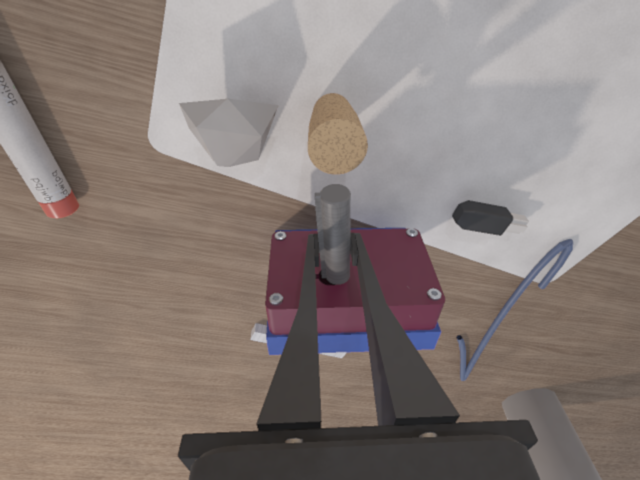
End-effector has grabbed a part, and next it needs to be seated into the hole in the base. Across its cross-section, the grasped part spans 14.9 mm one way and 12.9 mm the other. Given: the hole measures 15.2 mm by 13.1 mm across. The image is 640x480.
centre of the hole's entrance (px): (330, 276)
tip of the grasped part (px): (337, 275)
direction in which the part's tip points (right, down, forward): [0.06, 0.66, 0.75]
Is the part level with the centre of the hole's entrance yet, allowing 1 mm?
yes
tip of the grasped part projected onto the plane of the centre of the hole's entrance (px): (337, 276)
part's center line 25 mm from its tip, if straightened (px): (339, 240)
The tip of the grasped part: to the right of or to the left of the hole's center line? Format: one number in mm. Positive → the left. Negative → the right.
-4.1
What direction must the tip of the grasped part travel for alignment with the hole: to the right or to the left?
left
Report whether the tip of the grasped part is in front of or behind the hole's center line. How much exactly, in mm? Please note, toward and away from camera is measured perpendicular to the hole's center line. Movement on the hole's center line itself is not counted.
0.3 mm behind
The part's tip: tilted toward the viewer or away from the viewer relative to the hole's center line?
away
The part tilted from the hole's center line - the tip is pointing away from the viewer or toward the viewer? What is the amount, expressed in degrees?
6.7 deg away
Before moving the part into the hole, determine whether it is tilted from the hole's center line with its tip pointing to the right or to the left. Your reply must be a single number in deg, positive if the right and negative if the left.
+3.0
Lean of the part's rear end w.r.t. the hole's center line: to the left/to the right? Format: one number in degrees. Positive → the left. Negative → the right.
+3.0
